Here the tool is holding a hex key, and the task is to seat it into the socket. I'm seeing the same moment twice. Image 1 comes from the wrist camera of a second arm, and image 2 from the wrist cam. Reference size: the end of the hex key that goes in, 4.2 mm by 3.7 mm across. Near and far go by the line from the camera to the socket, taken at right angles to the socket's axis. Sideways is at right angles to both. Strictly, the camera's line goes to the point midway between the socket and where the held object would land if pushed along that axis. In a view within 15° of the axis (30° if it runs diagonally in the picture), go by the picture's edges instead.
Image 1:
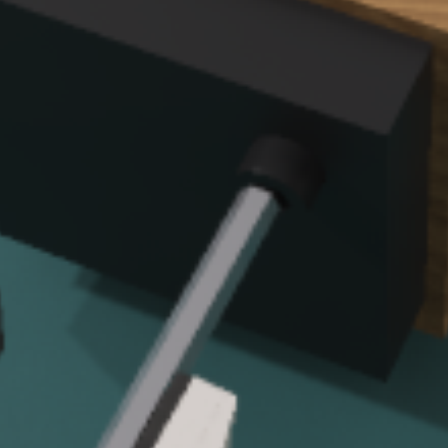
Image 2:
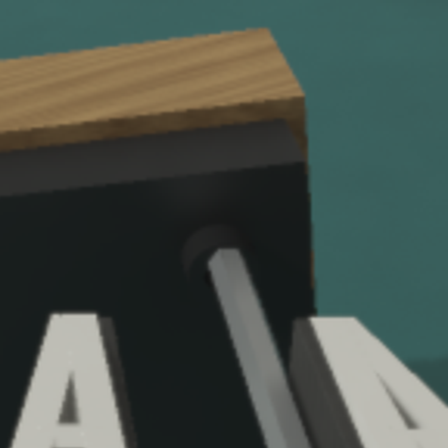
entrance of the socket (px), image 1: (269, 198)
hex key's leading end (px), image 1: (261, 197)
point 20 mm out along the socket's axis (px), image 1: (178, 363)
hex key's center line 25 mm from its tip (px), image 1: (142, 411)
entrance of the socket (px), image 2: (224, 276)
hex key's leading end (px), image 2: (226, 262)
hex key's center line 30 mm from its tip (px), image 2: (281, 419)
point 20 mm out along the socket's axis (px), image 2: (257, 374)
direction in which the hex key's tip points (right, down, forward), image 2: [0.04, -0.36, 0.93]
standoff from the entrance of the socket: 1.8 mm
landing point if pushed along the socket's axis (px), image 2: (223, 254)
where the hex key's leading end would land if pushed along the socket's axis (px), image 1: (269, 183)
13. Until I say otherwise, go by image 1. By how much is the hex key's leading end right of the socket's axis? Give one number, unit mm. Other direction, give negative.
-0.7
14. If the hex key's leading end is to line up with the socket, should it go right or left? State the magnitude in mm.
right, 0.7 mm
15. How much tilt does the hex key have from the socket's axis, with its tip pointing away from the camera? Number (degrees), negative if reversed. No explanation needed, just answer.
0
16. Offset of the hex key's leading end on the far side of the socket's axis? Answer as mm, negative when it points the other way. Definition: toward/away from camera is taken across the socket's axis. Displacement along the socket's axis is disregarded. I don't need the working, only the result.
-2.8
